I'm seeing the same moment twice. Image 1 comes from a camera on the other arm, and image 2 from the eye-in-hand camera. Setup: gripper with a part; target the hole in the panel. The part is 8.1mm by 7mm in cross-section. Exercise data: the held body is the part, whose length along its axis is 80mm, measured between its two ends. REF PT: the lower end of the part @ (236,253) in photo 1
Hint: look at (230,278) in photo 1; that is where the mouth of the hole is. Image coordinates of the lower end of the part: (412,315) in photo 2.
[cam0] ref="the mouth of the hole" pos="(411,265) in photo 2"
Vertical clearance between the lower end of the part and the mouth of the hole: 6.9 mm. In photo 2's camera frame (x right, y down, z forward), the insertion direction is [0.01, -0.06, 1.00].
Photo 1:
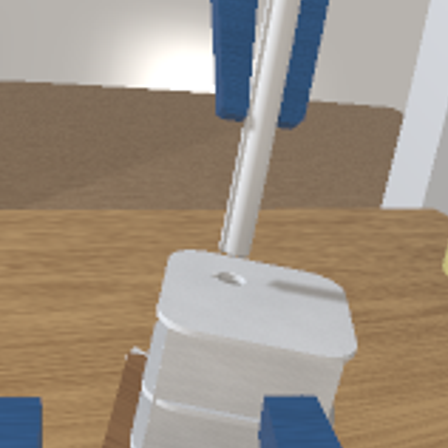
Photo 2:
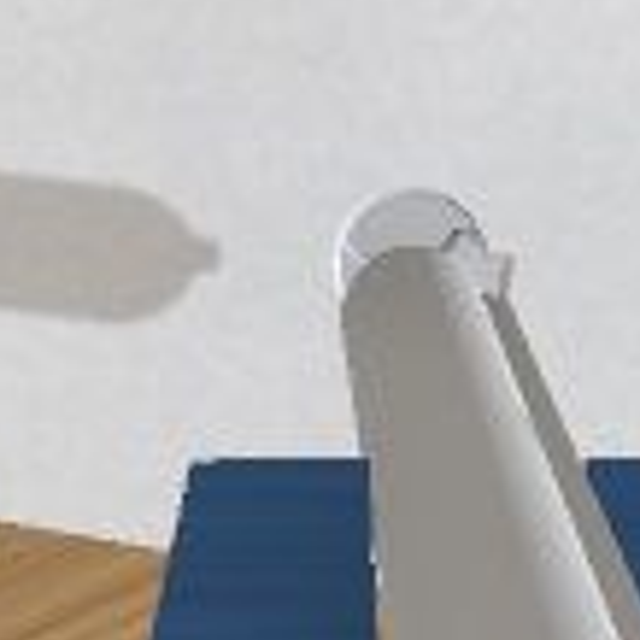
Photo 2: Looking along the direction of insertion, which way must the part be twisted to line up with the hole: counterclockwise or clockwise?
clockwise

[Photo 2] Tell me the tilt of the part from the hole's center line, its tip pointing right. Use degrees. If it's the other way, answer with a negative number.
-1

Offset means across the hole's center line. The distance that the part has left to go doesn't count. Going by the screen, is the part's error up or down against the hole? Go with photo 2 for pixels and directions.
The error is down on the screen.

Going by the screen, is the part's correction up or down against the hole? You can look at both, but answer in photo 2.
The correction is up on the screen.

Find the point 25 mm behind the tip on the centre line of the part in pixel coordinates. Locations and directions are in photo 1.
(254,163)

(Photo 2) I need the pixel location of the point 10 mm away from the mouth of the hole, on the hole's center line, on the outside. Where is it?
(419,300)

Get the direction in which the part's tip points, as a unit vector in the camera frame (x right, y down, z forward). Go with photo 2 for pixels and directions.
[0.00, -0.06, 1.00]

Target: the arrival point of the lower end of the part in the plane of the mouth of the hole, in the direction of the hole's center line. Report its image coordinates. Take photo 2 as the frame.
(407,290)

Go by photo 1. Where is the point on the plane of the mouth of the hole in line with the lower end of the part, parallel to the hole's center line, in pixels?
(230,276)
